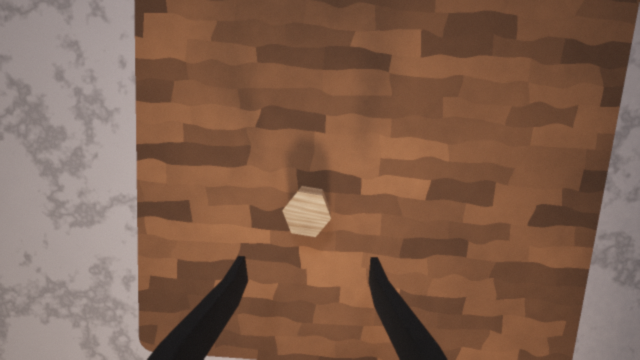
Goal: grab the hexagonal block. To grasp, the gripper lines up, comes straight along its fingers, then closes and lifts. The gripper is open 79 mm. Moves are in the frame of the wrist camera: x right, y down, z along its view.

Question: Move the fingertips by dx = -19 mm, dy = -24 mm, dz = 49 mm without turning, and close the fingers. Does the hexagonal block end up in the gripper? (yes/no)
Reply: yes

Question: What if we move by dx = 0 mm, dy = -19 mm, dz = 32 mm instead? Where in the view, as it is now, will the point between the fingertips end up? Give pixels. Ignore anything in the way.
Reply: (309, 230)

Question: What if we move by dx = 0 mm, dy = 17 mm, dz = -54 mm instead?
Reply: (301, 355)

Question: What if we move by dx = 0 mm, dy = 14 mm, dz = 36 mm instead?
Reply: (310, 270)

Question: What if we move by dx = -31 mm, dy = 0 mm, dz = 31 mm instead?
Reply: (269, 255)
